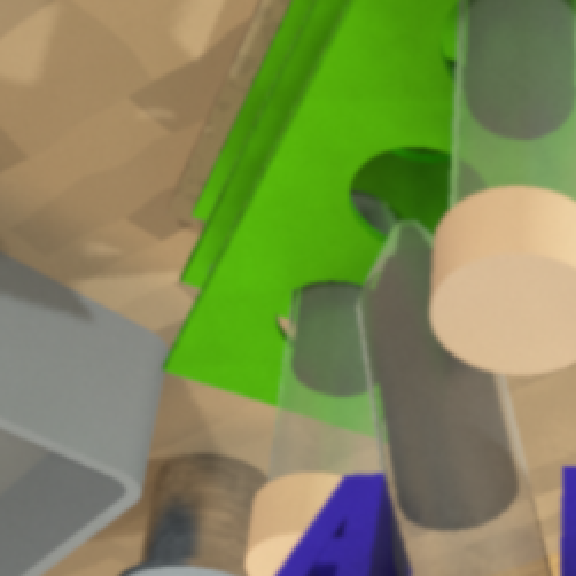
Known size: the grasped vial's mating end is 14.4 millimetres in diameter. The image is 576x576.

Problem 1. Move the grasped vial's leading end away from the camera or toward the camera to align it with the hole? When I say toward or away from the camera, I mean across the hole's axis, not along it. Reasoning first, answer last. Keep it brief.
Tip at [407, 232], hole at [420, 202]
Gap along the axis ≈ 13.0 mm
Pushed straight in, it lands at [412, 157]
Its miss has a component of 44.3 px toward the camera
Scale that way ≈ 6.08 px/mm
Offset = 44.3 / 6.08 = 7.3 mm
So: Away
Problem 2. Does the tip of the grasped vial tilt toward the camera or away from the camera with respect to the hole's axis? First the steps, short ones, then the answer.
If it were straight, the grasped vial would be seen about 44° from end-on
It's seen about 39° from end-on
Its back end leans 44 - 39 = 5° toward the camera, so its tip points away from the camera
So: Away
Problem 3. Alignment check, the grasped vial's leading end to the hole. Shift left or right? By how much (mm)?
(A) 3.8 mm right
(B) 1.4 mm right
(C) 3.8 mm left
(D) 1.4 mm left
B
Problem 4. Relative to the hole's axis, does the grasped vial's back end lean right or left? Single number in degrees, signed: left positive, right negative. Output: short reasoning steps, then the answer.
Tip at [407, 232]
30 mm back along its center line: [443, 415]
If it were straight, that would be at [393, 434]
The difference has a component of 48.1 px right
At about 9.63 px/mm, that's 48.1 / 9.63 = 5.0 mm
Its back end leans asin(5.0 / 30) = 10° that way, so its tip points left
So: -10
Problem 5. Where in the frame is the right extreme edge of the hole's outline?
[491, 210]
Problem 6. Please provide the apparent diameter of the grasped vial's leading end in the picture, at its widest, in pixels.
31
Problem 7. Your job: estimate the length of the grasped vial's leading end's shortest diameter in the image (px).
24
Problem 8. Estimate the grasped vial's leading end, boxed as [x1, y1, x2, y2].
[392, 219, 422, 244]
